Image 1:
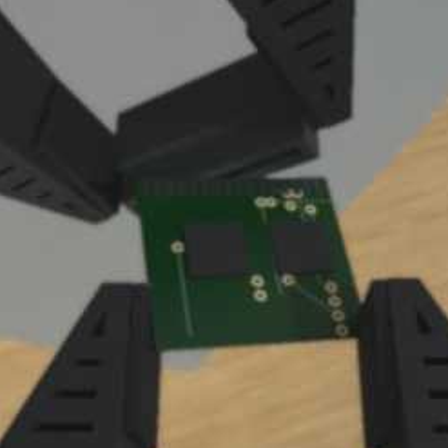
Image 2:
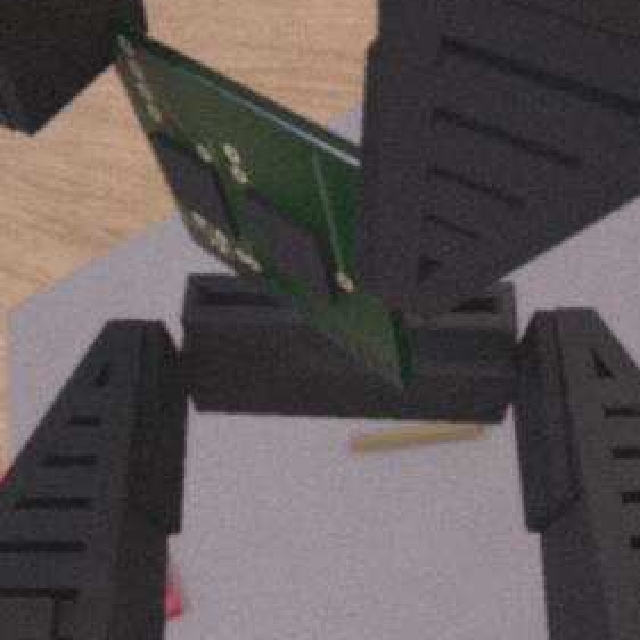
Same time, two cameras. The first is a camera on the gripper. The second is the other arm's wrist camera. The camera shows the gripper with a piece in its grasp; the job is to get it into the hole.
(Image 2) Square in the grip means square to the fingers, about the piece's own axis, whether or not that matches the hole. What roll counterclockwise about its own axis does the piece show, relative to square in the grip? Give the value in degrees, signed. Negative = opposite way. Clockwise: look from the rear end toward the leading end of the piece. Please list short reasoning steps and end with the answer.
Across its leading end, its midline runs from (288, 310) to (298, 301)
Square in the fingers, that would run from (289, 311) to (296, 300)
So it's rolled about 14° clockwise
Answer: -14
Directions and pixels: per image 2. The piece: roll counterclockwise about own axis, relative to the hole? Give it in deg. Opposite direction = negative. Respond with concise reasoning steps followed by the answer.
Across its leading end, its midline runs from (288, 310) to (298, 301)
Matched to the hole, that would run from (292, 311) to (293, 299)
So it's rolled about 41° clockwise
Answer: -41
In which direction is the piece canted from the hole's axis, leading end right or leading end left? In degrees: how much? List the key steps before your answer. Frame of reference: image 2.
Leading end at (293, 305)
30 mm back along its center line: (221, 88)
If it were straight, that would be at (270, 103)
The difference has a component of 49.8 px left
At about 12.4 px/mm, that's 49.8 / 12.4 = 4.0 mm
Its rear end leans asin(4.0 / 30) = 8° that way, so its leading end points right
Answer: right, 8°
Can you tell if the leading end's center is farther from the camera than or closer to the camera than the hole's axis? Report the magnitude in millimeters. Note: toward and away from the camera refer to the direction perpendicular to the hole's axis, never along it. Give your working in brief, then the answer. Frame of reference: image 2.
Image 2: leading end at (293, 305), hole at (347, 299)
Image 1: leading end at (232, 180), hole at (214, 183)
Let g be the gap along the axis, d the offset away from image 2's camera, and s the offset to the right in image 2
s ≈ -6.2 mm
In image 2 it looks -0.7 mm out along the axis: 0.54 g + 0.84 d + 0.05 s = -0.7
In image 1 it looks -0.6 mm out along the axis: 0.8 g + 0.48 d + 0.36 s = -0.6
Solving: g = 3.8 mm, d = -2.9 mm
Answer: closer, 2.9 mm
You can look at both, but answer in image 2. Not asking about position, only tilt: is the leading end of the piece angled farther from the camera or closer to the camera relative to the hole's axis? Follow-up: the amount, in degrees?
closer, 5°
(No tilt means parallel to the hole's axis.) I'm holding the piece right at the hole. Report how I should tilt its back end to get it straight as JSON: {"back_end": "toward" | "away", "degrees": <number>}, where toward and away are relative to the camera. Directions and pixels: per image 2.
{"back_end": "toward", "degrees": 5}
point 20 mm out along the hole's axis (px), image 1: (212, 279)
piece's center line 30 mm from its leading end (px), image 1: (264, 338)
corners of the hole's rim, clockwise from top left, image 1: (136, 206), (297, 149), (302, 156), (142, 212)
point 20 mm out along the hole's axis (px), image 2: (346, 185)
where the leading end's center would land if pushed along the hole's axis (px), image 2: (295, 323)
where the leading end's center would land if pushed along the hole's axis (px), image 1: (232, 162)
